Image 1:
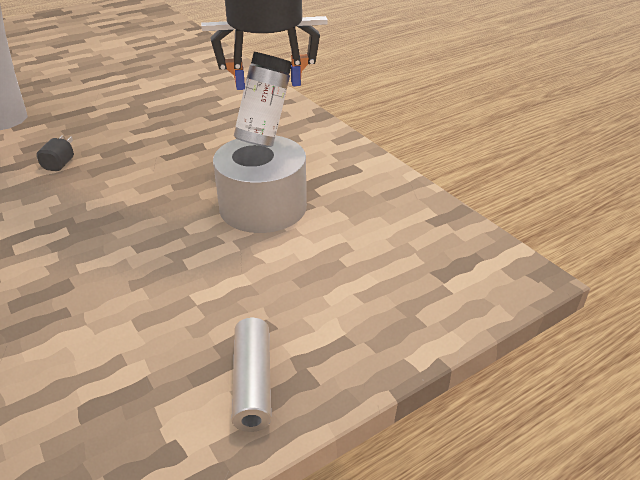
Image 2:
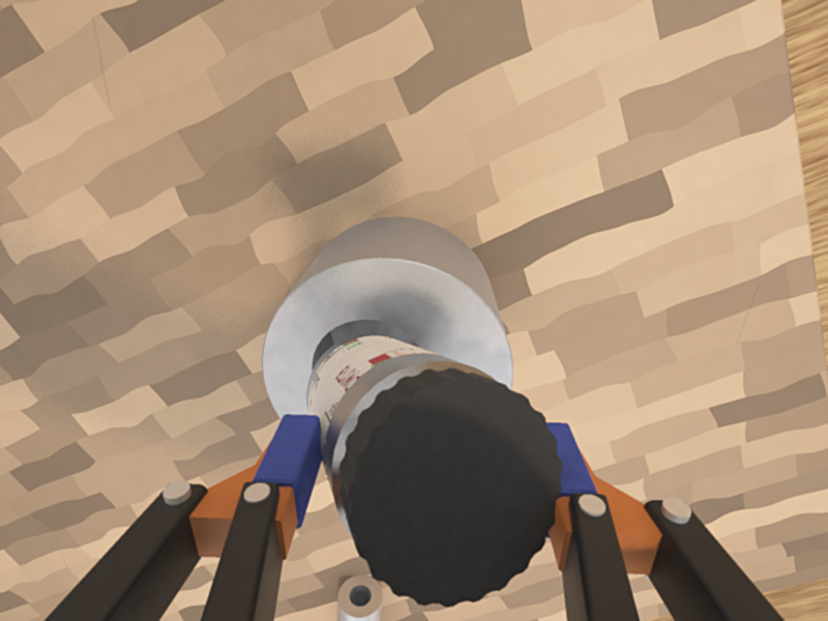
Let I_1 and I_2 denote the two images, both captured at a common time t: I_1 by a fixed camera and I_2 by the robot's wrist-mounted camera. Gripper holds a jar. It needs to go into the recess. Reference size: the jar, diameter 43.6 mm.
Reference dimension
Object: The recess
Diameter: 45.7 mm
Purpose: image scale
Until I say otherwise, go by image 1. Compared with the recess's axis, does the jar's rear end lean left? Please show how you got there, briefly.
Leading end at (253, 142)
50 mm back along its center line: (263, 96)
If it were straight, that would be at (249, 99)
The difference has a component of 14.6 px right
At about 0.96 px/mm, that's 14.6 / 0.96 = 15.2 mm
Its rear end leans asin(15.2 / 50) = 18° that way, so its leading end points left
Answer: No

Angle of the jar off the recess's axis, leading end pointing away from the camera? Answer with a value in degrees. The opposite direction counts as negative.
-23
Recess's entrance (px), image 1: (253, 155)
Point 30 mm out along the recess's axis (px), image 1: (251, 131)
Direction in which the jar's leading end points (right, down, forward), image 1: [-0.25, 0.94, 0.22]
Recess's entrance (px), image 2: (369, 371)
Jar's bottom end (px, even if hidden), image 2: (366, 392)
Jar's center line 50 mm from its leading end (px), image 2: (403, 430)
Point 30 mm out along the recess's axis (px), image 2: (358, 418)
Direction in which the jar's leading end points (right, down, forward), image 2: [-0.29, -0.03, 0.96]
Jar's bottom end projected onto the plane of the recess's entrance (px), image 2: (372, 369)
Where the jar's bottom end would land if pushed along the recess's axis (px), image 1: (254, 155)
